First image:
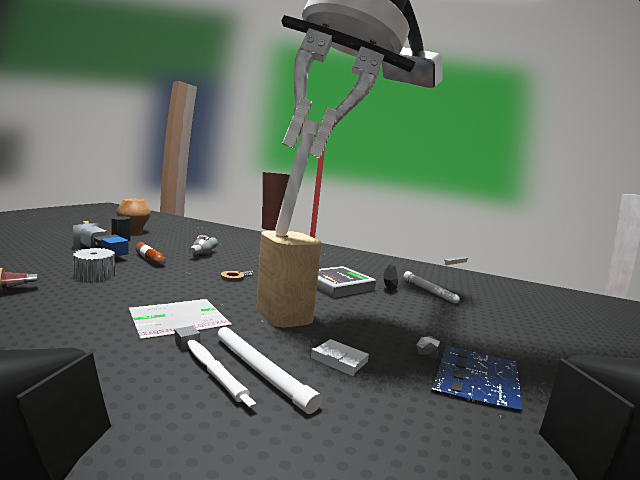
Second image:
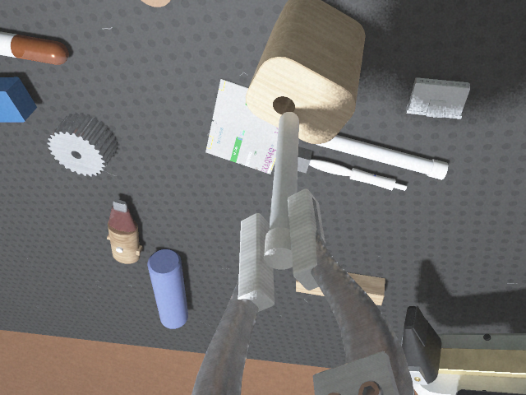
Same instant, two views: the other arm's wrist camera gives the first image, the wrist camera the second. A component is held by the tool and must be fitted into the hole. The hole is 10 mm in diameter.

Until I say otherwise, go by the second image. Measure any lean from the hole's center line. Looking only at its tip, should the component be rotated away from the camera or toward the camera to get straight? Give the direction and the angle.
Toward the camera, 6.9°

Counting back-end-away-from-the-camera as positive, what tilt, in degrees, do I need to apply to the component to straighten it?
6.9 degrees

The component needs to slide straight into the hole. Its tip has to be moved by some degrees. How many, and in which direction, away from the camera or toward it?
6.9 degrees, toward the camera.

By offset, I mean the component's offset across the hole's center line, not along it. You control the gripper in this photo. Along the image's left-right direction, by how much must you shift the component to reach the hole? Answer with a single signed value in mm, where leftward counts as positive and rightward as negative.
+3.7 mm

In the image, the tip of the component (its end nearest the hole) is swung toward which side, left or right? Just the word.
left

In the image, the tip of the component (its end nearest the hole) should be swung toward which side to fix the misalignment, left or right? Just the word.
right

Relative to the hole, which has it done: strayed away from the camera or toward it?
away
